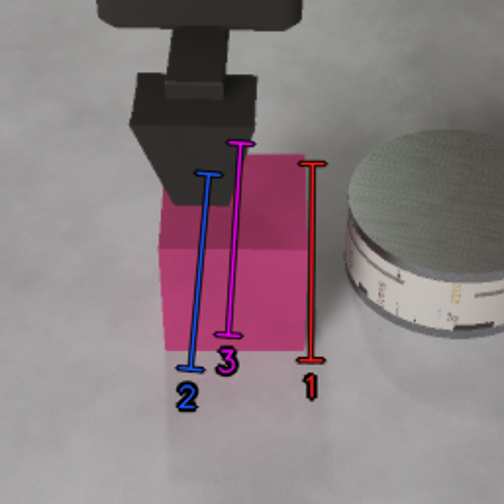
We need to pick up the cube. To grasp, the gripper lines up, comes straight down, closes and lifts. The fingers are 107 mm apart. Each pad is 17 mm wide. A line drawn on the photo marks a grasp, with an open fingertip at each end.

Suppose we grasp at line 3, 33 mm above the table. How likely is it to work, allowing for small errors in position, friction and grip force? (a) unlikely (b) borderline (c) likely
c
